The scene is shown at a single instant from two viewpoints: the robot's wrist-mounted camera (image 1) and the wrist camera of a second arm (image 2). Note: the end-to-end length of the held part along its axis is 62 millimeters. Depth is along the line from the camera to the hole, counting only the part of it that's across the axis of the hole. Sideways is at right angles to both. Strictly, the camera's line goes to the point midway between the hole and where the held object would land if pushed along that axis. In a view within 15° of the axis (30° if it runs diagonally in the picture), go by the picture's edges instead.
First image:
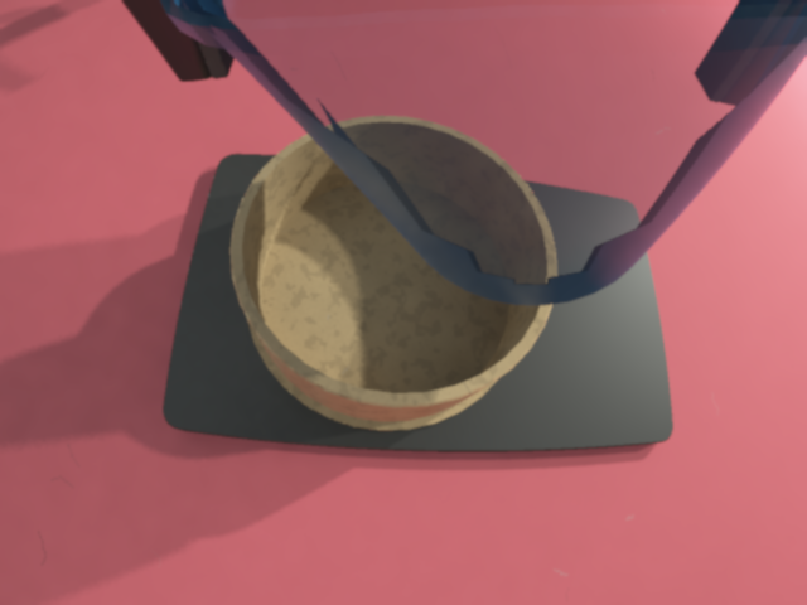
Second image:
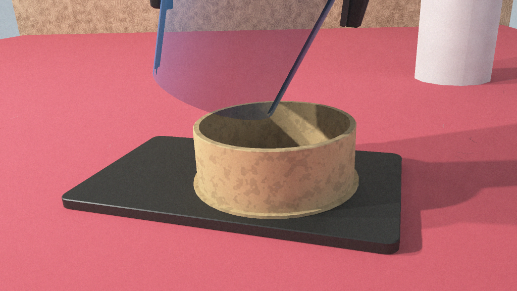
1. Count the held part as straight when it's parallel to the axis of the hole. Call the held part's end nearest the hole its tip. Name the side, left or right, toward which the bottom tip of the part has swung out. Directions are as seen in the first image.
right

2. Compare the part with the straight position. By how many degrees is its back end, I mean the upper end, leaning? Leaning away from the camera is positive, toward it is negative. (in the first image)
-10.6°

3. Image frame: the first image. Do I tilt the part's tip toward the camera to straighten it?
Yes.

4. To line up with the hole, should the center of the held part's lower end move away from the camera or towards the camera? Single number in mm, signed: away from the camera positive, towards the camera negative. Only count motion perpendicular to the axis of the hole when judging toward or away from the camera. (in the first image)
-15.5
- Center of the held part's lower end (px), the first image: (528, 177)
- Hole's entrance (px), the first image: (400, 234)
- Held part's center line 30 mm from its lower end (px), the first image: (524, 61)
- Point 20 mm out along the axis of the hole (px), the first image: (414, 176)
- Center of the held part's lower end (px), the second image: (215, 89)
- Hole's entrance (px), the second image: (273, 121)
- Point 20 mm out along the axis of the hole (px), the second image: (272, 76)
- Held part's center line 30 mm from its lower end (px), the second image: (237, 22)
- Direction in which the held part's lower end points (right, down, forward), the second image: [-0.33, 0.85, 0.40]
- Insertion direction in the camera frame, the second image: [0.04, 0.93, 0.35]
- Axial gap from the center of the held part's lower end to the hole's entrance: 15.1 mm
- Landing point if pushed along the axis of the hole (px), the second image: (218, 123)
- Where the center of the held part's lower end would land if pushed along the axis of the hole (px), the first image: (504, 217)
